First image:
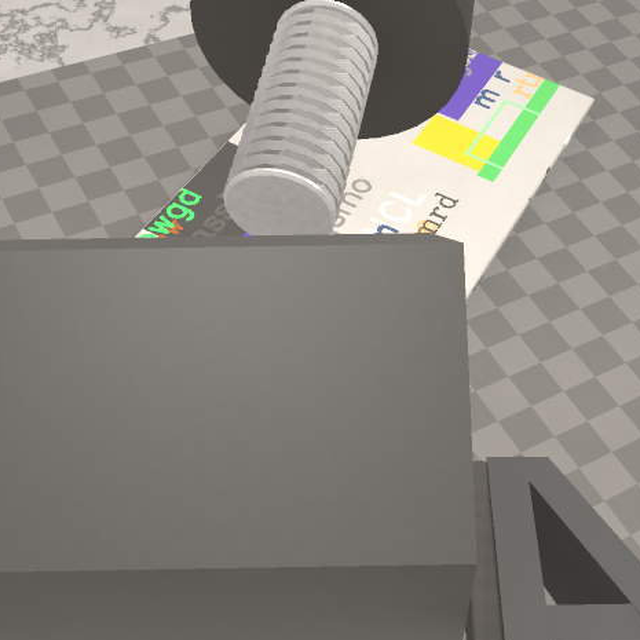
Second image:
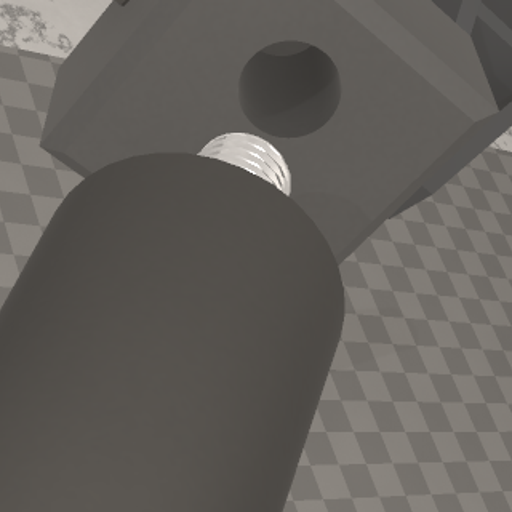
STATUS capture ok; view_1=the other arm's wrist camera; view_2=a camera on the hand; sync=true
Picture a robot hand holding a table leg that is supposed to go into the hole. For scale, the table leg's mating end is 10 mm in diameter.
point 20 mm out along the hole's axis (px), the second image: (298, 182)
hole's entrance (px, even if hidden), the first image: (243, 307)
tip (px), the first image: (279, 212)

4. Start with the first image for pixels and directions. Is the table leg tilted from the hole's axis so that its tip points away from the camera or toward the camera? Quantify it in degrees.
toward, 7 degrees

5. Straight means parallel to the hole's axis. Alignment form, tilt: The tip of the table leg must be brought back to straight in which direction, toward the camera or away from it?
The tip must be brought back 7° away from the camera.
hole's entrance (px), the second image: (289, 90)

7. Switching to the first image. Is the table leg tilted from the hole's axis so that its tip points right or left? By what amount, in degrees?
left, 11 degrees

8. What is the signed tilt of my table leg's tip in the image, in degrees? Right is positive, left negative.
-11°
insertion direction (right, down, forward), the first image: [0.02, 0.90, -0.43]
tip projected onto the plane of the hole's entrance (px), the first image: (273, 341)

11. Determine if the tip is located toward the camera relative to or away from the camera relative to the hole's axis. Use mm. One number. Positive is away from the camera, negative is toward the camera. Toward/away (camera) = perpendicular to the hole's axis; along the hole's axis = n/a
5.7

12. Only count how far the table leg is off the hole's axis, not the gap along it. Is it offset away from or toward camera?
Away
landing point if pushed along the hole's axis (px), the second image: (241, 121)
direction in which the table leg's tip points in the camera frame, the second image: [0.19, -0.60, 0.77]
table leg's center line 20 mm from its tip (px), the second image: (195, 283)
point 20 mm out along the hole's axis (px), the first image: (255, 92)
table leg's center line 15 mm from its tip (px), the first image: (314, 88)
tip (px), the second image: (242, 176)
